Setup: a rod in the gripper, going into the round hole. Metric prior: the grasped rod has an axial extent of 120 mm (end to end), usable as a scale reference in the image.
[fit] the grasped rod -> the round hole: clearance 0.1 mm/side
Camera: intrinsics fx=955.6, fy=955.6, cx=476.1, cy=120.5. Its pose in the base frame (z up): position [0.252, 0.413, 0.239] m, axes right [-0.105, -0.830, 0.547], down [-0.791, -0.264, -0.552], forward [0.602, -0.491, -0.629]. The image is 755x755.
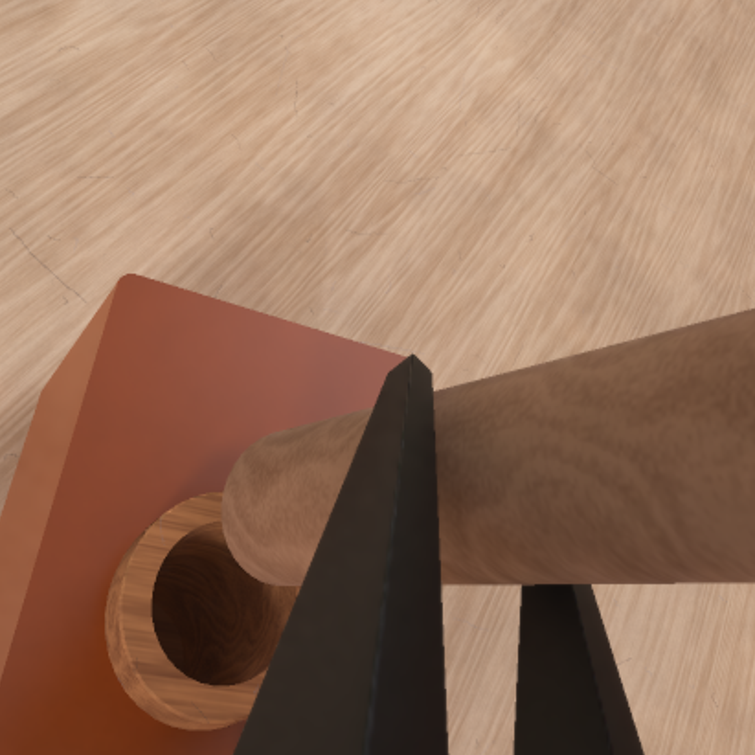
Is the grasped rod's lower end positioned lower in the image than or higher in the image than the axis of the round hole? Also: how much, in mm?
Higher, 15 mm

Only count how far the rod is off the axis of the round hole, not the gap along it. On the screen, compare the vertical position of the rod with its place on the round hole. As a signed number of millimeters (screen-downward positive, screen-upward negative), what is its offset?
-15 mm

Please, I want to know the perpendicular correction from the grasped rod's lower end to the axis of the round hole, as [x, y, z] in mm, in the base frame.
[-13.8, 7.0, 0.0]

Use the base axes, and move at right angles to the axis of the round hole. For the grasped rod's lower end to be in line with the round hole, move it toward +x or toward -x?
-x

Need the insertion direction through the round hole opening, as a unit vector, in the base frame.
[0.00, 0.00, -1.00]

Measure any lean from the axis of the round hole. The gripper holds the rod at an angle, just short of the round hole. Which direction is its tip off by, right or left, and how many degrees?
Left, 5.0 degrees

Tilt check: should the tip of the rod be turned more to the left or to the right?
right

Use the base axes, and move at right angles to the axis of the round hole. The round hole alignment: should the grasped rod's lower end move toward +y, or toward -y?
+y

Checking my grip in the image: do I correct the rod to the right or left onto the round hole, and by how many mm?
Left, 5 mm

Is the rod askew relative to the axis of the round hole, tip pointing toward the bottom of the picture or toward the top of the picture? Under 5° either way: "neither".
Up

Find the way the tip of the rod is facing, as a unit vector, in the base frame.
[0.22, 0.06, -0.97]
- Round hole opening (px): (227, 599)
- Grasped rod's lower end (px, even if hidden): (284, 506)
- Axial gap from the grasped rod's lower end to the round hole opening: 7 mm
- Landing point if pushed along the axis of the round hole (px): (267, 518)
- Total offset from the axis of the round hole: 15 mm
